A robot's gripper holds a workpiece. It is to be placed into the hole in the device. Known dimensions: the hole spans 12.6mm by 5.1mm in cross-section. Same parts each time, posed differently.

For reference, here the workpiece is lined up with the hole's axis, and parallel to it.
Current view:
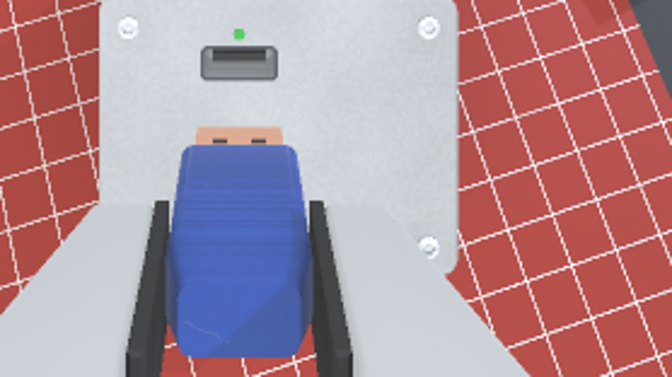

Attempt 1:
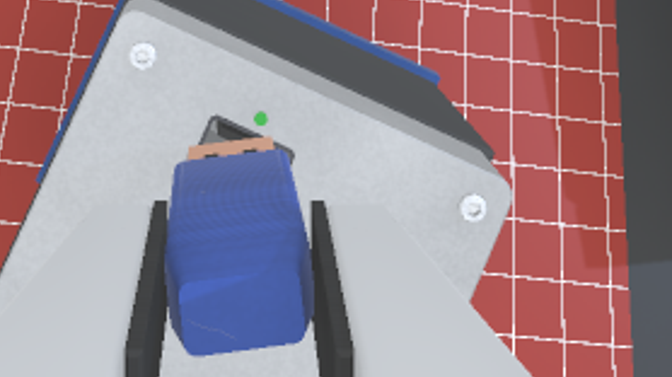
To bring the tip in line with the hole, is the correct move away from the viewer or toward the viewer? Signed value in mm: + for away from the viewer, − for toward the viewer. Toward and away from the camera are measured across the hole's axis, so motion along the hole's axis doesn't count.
1.4

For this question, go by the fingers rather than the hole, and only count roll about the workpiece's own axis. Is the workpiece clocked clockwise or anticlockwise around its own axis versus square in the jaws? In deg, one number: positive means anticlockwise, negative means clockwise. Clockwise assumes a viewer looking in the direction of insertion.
7

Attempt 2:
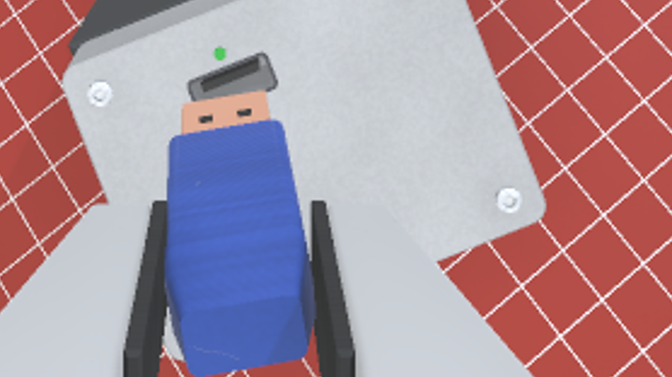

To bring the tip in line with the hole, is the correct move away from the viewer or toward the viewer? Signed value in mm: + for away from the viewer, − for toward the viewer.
1.5

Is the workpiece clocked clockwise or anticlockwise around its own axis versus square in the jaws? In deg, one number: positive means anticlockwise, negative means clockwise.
9

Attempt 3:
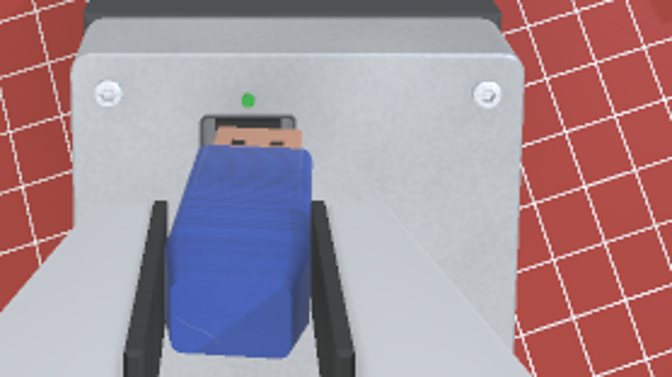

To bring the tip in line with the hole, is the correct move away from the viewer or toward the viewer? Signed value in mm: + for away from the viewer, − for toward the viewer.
-0.6

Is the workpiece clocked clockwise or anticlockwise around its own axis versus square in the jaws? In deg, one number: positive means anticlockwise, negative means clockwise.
0

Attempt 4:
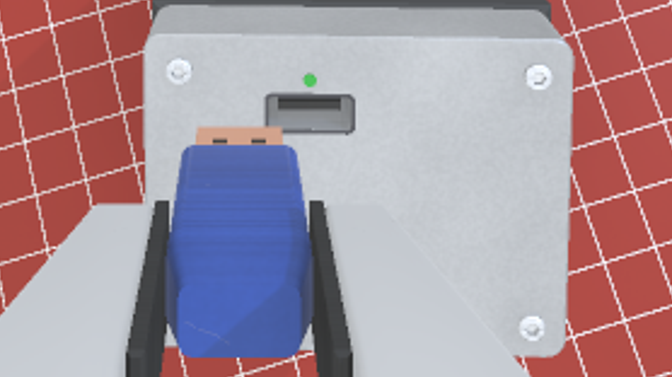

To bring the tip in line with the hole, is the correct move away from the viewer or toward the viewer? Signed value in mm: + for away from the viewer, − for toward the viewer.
0.1

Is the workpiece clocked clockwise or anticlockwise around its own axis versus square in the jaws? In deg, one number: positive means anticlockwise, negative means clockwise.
0

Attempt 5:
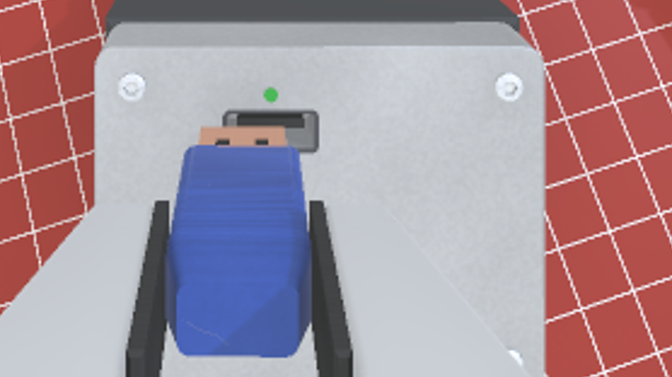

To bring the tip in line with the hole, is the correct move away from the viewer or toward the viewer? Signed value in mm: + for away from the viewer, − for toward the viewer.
-0.9

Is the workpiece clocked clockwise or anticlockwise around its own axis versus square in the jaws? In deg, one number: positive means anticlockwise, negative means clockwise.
0

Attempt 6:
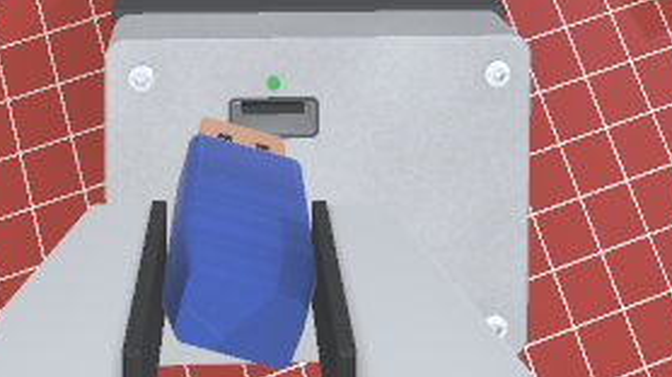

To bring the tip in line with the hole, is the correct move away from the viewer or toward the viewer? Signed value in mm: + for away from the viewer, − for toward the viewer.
0.8

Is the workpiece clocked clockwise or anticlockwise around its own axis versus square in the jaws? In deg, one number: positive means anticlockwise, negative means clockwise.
-15

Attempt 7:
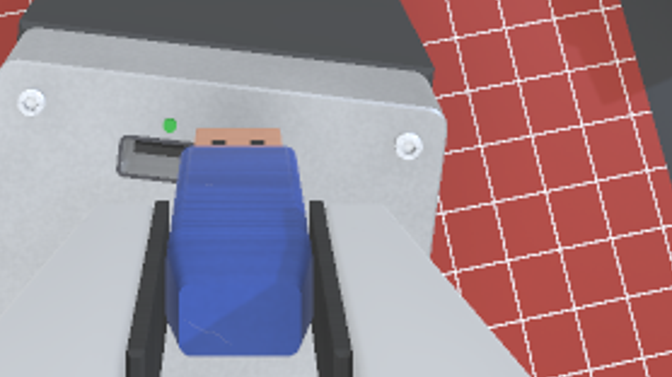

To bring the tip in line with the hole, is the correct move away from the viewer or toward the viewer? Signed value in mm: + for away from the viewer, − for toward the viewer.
3.8

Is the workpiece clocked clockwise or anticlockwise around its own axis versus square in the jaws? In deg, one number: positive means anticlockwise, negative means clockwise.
0
